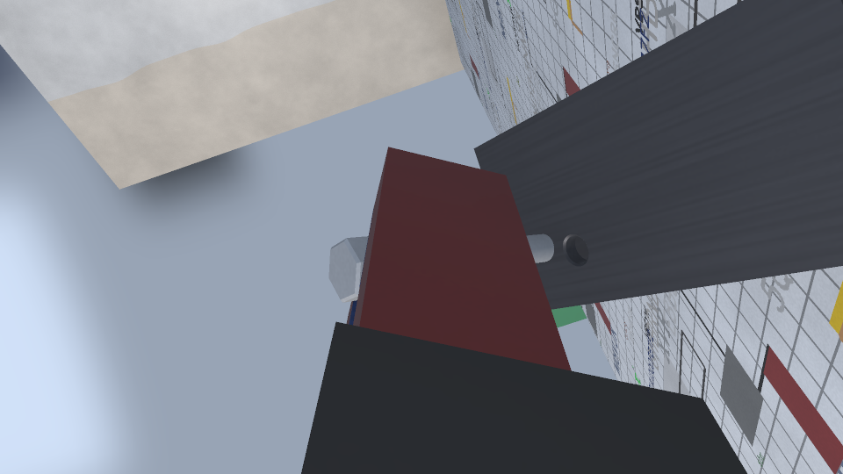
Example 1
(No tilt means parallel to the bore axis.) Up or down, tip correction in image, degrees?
Up 9°
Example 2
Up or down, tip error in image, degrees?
Down 9°
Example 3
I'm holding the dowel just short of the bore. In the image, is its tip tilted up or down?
Down
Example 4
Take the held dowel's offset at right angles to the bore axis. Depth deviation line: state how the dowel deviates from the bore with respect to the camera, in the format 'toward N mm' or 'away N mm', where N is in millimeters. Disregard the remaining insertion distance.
away 4.6 mm
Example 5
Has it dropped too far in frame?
No
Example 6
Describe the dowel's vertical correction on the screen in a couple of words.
Move it down
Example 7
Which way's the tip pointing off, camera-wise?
Away from the camera.
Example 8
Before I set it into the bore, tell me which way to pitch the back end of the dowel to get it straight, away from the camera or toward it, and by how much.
Away from the camera by 5°
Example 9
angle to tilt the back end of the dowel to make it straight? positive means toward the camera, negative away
-5°
